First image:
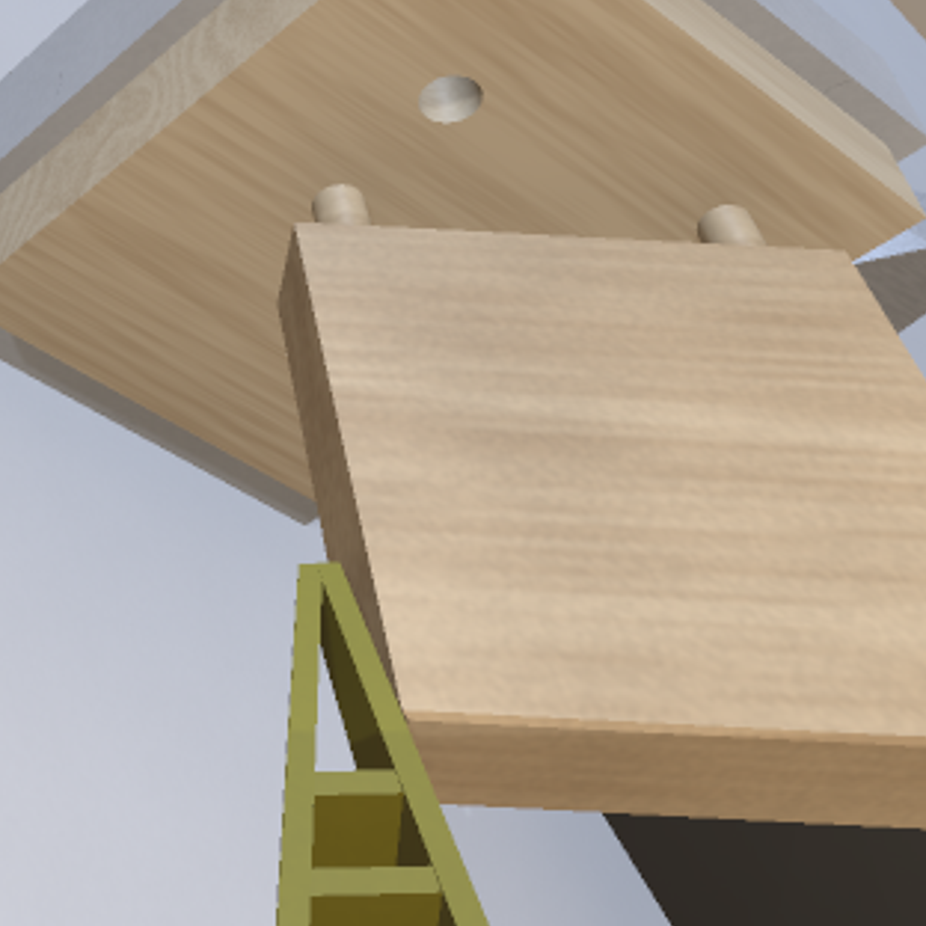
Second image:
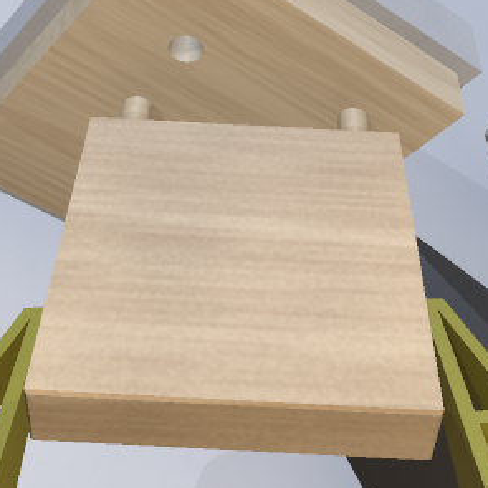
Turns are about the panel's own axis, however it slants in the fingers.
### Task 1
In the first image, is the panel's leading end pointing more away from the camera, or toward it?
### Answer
Away
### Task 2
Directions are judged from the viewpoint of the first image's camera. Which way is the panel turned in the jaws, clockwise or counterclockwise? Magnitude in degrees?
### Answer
3° clockwise
